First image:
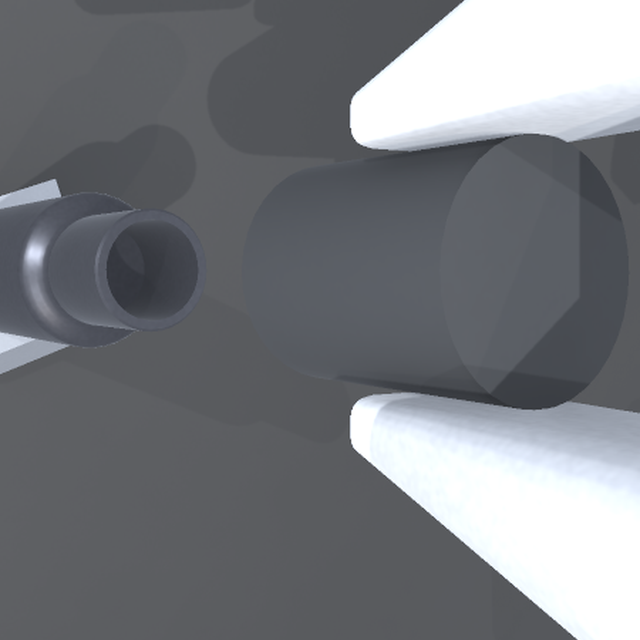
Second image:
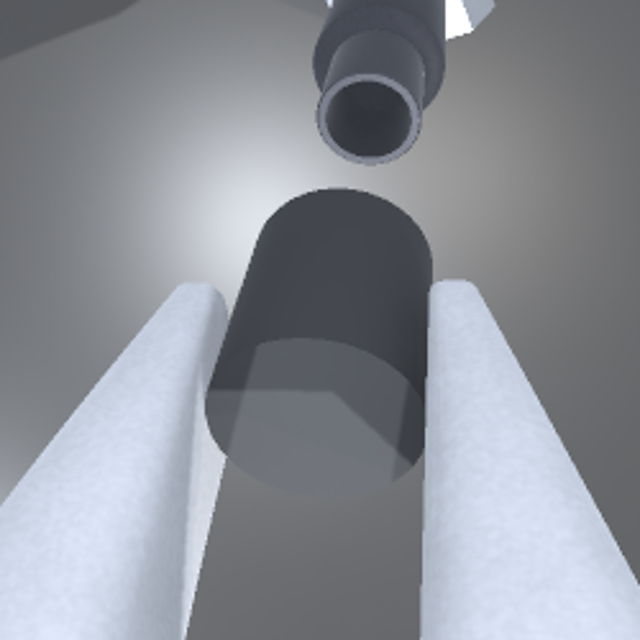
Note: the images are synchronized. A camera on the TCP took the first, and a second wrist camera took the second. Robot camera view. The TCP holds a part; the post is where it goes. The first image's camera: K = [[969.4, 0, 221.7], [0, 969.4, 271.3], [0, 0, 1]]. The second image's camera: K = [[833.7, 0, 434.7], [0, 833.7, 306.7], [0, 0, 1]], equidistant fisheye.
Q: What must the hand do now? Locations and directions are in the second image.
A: Swing the part's rear end 2 degrees to the far side, pivoting on its leading end. Shift the part 0.8 mm to the far side. Then guide it straight on.
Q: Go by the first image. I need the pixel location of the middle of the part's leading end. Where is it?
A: x=329, y=271
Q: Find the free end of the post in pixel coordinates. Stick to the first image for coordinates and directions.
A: x=153, y=269
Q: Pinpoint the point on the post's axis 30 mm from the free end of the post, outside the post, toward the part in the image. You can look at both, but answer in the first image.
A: x=269, y=269
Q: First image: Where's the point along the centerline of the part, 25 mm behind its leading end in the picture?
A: x=522, y=271
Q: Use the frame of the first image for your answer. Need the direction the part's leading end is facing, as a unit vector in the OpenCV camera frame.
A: [-0.52, 0.00, 0.85]
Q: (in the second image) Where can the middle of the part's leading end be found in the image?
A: x=343, y=265
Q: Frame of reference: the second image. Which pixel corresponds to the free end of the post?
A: x=368, y=120
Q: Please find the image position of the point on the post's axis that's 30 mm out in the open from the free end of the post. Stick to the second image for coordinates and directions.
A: x=350, y=223
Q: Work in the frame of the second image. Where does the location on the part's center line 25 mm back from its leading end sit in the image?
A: x=317, y=411
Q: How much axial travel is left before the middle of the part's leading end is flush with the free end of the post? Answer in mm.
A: 40.3 mm
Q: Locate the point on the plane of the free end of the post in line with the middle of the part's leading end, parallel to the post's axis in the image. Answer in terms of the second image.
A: x=369, y=116
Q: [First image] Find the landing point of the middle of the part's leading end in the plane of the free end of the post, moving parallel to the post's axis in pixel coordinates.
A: x=158, y=271
